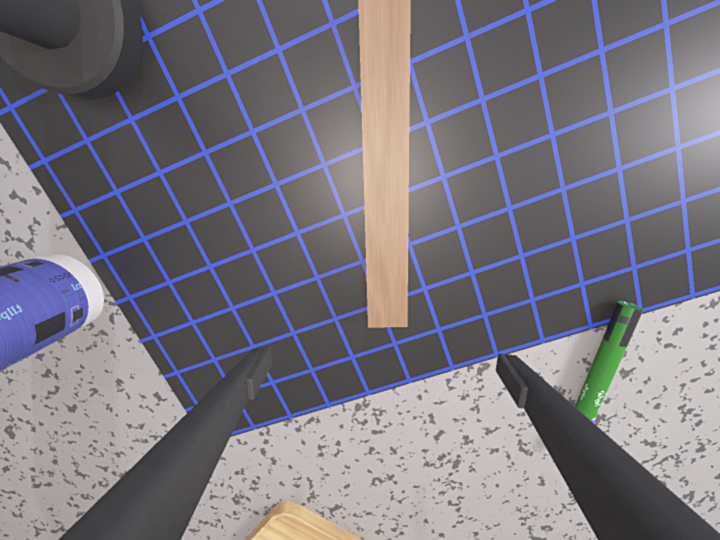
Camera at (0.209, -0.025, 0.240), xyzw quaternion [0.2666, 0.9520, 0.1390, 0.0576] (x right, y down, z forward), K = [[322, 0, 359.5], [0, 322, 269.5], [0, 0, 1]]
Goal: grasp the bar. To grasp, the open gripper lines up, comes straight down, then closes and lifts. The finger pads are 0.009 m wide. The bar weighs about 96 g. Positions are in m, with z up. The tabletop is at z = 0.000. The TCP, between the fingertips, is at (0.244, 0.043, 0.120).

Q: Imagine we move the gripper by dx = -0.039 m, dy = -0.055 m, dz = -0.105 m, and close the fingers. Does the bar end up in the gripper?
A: Yes

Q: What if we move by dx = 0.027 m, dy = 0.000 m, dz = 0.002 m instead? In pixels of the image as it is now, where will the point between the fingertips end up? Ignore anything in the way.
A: (329, 388)

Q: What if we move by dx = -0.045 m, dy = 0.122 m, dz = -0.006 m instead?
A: (581, 496)

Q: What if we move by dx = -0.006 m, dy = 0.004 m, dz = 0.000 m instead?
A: (400, 360)

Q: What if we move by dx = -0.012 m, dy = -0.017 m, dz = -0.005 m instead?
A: (385, 309)

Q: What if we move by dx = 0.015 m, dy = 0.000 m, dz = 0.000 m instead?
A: (352, 373)

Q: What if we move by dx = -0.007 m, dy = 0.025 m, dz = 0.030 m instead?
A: (440, 451)

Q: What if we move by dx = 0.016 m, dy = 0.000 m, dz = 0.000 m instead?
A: (350, 375)

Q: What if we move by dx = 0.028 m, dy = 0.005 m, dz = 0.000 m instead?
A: (333, 394)
